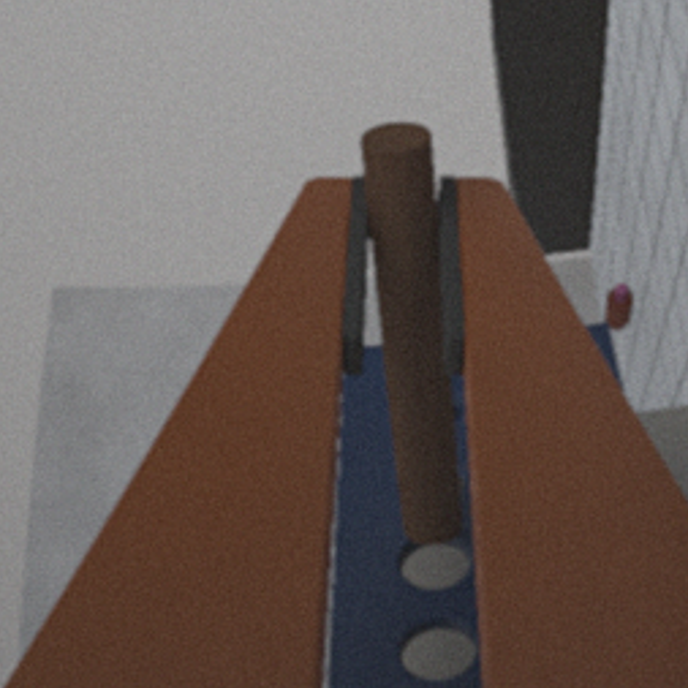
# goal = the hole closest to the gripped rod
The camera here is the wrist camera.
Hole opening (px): [434, 559]
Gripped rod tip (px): [433, 525]
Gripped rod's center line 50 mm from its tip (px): [402, 207]
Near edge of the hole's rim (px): [439, 586]
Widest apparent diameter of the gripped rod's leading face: 59 px
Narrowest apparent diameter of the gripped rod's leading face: 39 px
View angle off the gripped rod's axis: 45°
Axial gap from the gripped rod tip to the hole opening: 1.9 mm
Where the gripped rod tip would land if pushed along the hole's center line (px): [434, 533]
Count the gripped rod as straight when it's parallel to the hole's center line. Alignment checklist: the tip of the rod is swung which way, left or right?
left
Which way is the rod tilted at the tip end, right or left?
Left
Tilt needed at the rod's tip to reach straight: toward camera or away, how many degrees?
Away, 9°
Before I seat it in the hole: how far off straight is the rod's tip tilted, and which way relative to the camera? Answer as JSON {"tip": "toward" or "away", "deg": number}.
{"tip": "toward", "deg": 9}
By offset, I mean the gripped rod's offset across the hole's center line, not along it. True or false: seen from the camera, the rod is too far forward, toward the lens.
False
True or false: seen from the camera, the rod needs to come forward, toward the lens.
True
